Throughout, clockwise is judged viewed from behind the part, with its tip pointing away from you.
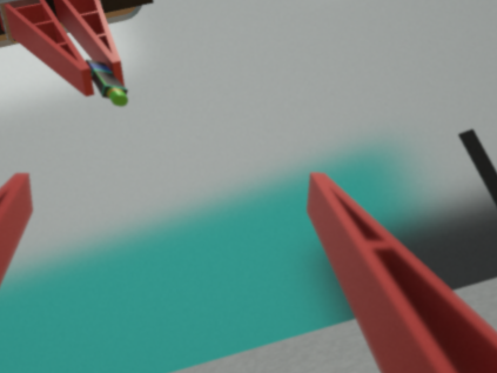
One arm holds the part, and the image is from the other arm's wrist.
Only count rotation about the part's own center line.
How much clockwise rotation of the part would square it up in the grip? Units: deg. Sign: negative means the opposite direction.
25.9
